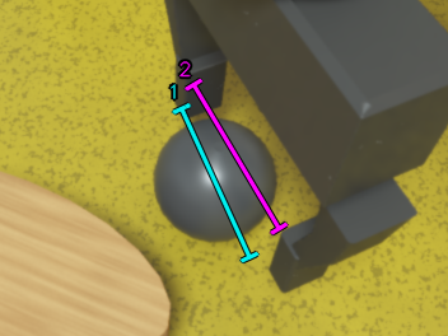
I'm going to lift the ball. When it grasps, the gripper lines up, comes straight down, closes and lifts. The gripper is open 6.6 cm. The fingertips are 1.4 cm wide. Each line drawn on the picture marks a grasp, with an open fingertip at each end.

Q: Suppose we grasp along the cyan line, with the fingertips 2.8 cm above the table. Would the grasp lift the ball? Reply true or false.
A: true
